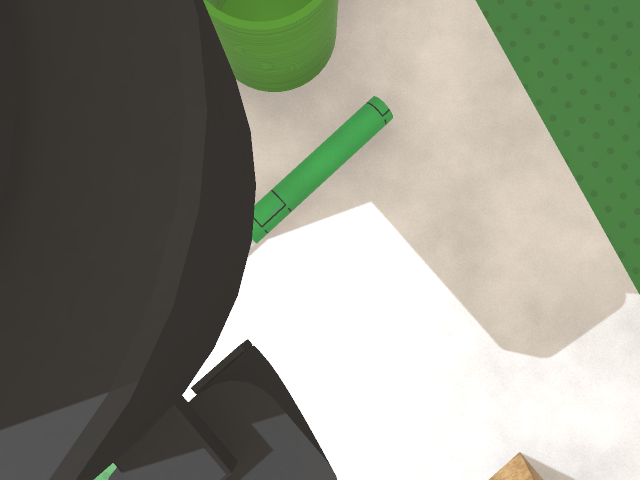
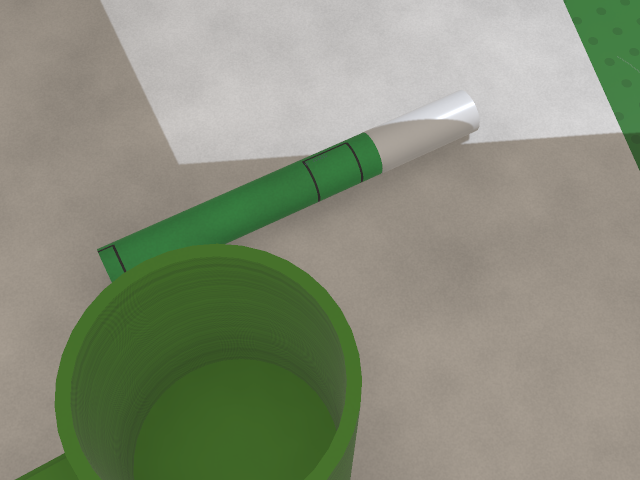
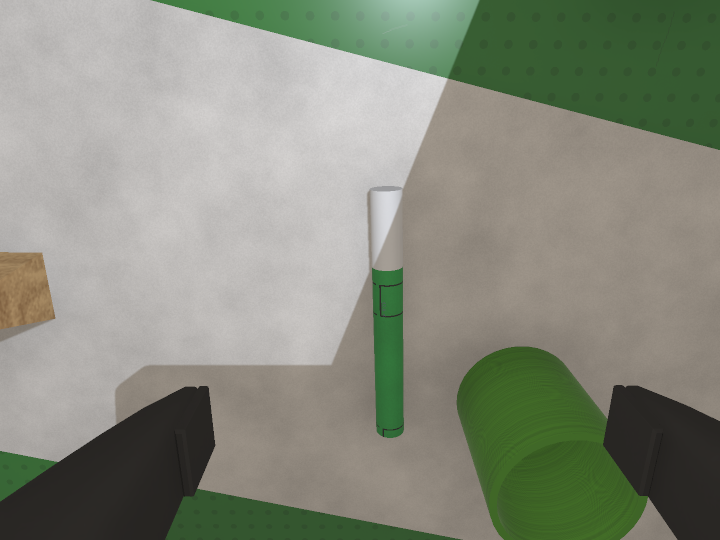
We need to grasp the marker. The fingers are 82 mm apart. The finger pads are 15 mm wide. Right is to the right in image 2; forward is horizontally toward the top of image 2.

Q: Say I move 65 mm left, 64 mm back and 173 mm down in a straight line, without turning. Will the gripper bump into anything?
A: Yes
